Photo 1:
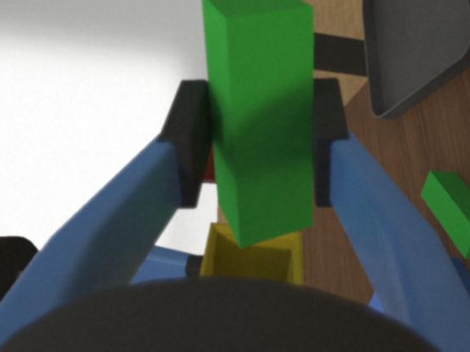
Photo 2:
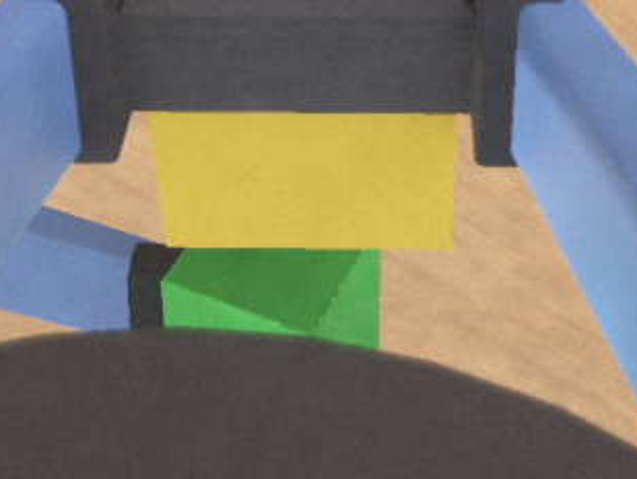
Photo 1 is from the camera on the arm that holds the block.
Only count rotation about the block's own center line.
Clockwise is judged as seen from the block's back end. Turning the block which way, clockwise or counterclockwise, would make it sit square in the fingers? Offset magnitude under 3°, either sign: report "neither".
clockwise

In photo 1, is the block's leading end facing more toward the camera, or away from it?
away
